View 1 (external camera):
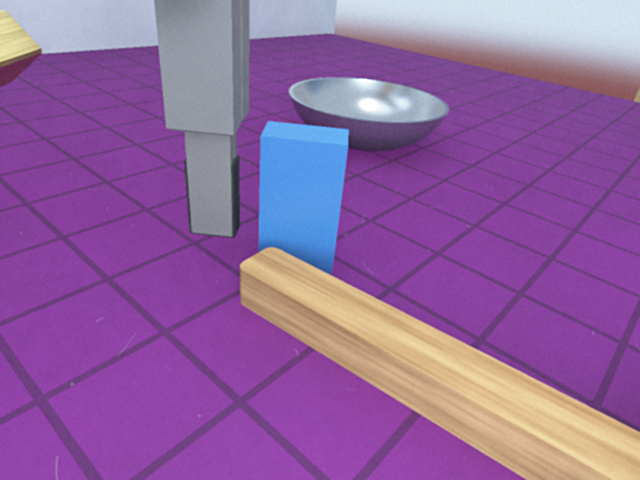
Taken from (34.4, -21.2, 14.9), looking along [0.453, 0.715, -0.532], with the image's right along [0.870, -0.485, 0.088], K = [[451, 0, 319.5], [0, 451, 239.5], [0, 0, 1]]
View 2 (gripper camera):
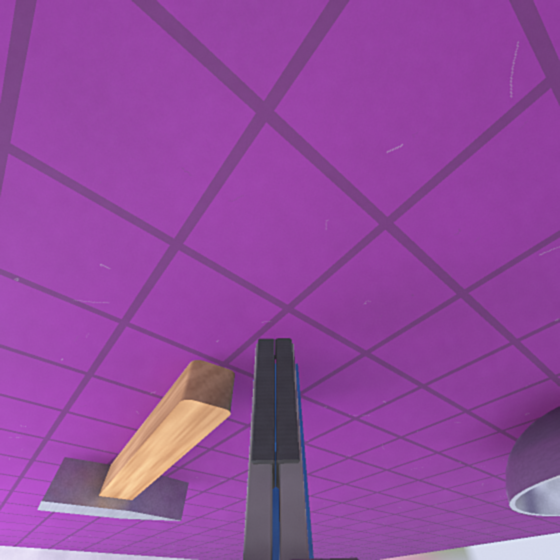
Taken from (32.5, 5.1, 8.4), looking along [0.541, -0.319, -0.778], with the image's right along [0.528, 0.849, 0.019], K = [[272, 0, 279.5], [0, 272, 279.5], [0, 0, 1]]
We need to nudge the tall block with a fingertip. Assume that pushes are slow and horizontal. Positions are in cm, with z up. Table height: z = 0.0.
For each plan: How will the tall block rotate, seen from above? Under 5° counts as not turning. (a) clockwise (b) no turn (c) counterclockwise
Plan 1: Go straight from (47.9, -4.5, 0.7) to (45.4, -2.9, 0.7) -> b
